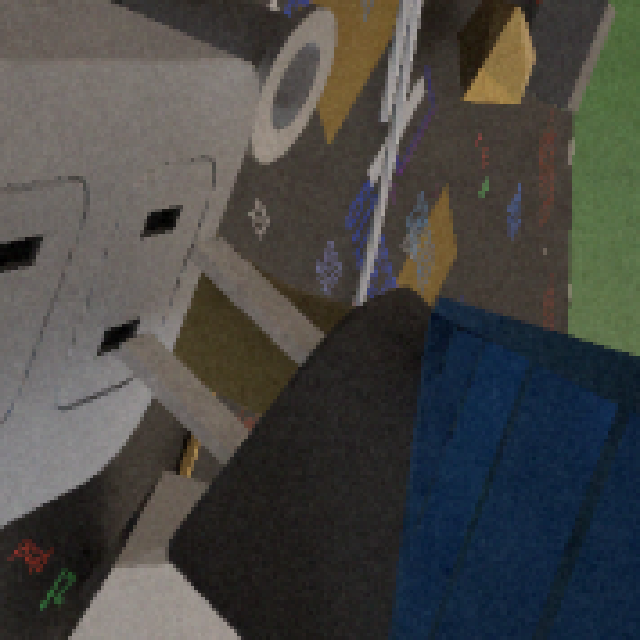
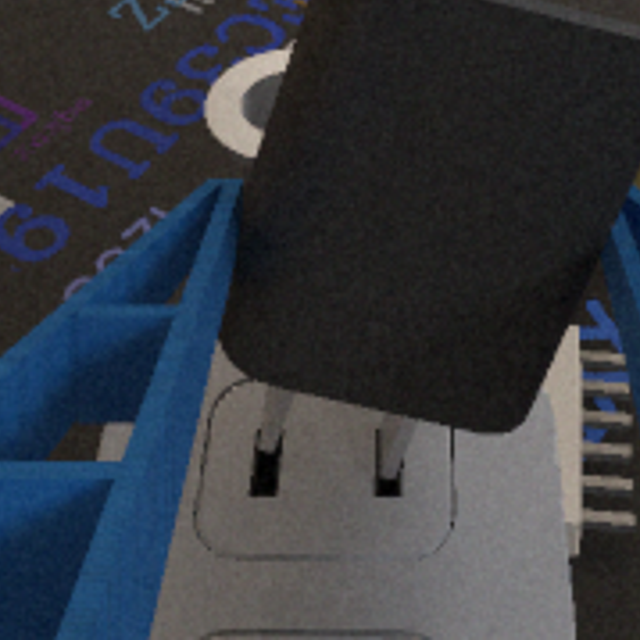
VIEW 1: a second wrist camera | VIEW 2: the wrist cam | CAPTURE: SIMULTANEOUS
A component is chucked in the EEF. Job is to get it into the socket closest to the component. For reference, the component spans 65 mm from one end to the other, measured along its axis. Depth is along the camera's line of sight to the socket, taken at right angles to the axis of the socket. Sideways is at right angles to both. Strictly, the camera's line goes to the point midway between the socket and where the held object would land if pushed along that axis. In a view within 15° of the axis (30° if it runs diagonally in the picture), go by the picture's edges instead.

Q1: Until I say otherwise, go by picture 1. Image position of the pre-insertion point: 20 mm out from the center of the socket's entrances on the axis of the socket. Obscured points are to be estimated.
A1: (308, 364)

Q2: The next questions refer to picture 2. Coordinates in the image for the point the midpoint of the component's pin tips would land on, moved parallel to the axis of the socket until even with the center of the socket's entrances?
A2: (328, 462)

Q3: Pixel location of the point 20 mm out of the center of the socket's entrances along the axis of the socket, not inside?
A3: (324, 314)

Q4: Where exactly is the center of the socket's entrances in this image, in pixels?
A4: (327, 462)

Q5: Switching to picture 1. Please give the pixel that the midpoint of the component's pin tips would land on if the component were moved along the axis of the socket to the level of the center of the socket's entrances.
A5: (140, 279)

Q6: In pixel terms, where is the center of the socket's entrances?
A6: (140, 279)

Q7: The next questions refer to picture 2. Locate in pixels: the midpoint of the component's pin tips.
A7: (327, 439)

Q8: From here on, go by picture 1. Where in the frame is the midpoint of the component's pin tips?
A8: (166, 292)

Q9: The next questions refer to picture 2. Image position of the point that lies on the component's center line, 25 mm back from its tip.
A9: (397, 259)

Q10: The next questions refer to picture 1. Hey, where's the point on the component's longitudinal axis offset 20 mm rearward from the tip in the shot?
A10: (307, 431)

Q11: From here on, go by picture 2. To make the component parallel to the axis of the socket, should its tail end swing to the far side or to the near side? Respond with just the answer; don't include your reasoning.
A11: far side

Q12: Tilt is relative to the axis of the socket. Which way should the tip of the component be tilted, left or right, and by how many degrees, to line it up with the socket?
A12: Right, 17 degrees

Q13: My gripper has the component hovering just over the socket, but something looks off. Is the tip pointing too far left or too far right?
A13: Too far left.
